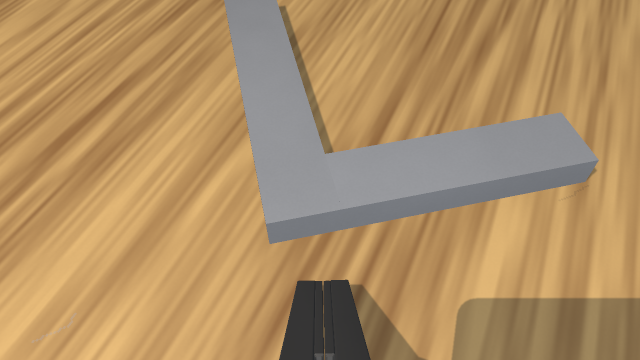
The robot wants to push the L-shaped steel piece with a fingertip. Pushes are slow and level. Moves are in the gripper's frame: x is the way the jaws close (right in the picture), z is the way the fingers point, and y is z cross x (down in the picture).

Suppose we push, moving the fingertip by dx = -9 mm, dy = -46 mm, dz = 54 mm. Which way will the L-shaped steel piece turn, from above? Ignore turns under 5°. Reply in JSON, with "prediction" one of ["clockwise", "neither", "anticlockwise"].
{"prediction": "clockwise"}
